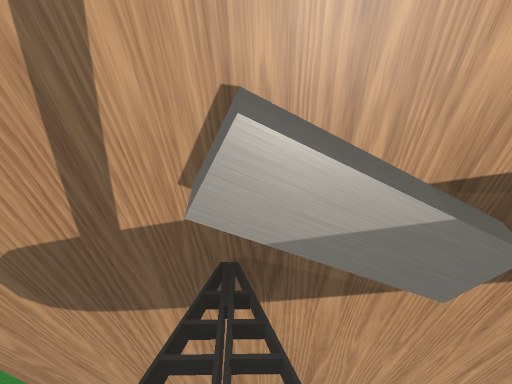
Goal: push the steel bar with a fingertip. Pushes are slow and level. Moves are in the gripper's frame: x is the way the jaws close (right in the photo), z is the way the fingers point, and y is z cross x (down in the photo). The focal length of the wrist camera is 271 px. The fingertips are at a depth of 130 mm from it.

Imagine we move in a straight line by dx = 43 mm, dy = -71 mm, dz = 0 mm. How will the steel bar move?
It slides, and turns clockwise by about 40° (seen from above).
